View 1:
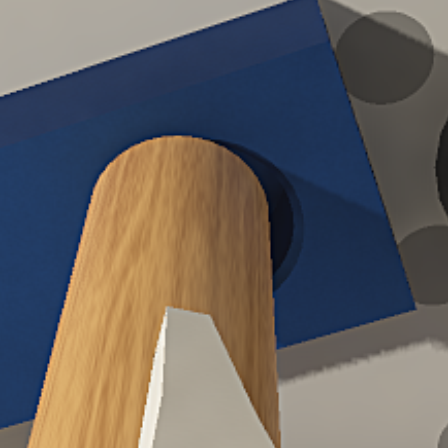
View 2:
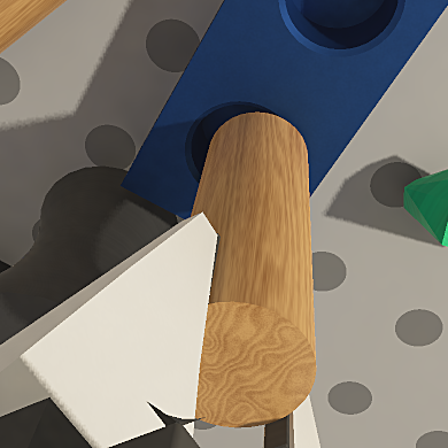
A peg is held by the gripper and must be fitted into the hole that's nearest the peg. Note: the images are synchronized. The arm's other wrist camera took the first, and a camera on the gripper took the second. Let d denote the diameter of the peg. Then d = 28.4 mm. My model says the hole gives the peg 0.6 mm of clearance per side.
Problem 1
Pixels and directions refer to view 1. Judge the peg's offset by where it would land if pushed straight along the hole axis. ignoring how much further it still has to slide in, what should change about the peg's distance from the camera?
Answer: make it farther
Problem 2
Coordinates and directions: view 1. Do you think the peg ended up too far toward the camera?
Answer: Yes
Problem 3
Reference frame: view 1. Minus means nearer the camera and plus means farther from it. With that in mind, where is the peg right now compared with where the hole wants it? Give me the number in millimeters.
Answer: -3.3 mm
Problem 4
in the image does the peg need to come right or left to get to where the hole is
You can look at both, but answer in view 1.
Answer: right
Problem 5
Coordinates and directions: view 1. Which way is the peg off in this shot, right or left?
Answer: It's off to the left.
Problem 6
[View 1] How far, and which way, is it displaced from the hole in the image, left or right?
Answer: 3.8 mm left
